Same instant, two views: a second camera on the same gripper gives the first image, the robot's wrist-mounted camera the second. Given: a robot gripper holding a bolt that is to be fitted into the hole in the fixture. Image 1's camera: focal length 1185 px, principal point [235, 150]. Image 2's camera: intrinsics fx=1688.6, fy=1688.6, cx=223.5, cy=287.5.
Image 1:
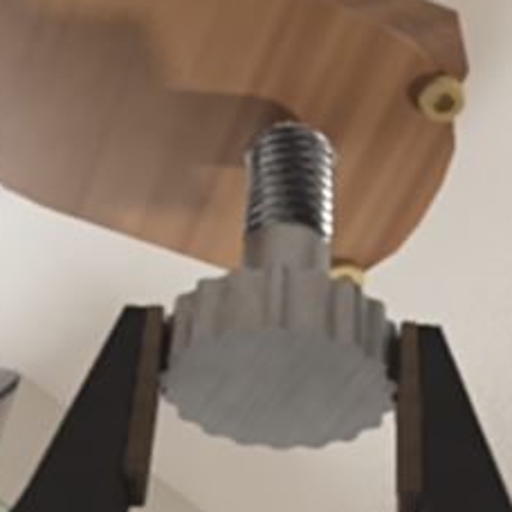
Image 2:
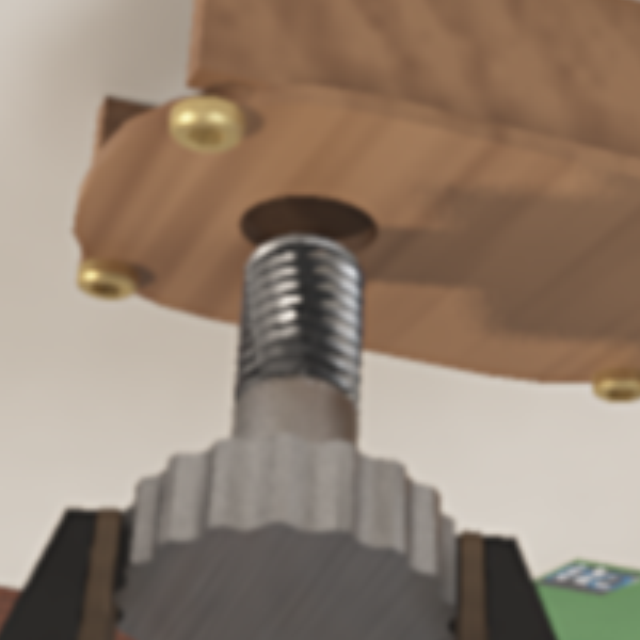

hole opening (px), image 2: [308, 228]
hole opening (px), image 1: [290, 162]
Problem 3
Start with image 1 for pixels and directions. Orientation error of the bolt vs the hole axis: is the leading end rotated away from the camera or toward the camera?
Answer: toward
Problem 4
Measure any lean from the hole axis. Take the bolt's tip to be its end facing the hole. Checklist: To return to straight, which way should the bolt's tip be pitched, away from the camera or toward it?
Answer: The tip should be pitched 16° away from the camera.
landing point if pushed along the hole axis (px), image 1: [292, 139]
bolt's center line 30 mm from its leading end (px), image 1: [278, 371]
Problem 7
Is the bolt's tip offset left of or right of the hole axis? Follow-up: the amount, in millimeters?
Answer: right, 0.1 mm
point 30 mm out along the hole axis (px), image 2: [287, 591]
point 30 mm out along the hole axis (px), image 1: [280, 324]
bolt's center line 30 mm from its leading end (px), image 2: [285, 588]
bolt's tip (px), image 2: [304, 273]
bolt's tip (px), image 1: [291, 150]
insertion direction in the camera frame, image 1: [0.07, -0.53, 0.85]
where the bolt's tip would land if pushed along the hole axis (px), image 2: [305, 246]
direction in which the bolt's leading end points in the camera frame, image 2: [0.07, -0.74, 0.66]
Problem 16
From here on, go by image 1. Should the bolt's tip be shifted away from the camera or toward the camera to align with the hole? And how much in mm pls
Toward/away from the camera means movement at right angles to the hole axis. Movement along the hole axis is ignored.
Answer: away, 3.3 mm
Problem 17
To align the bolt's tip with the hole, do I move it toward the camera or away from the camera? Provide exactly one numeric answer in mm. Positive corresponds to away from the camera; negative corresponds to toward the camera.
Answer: 3.3
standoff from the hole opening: 2.4 mm
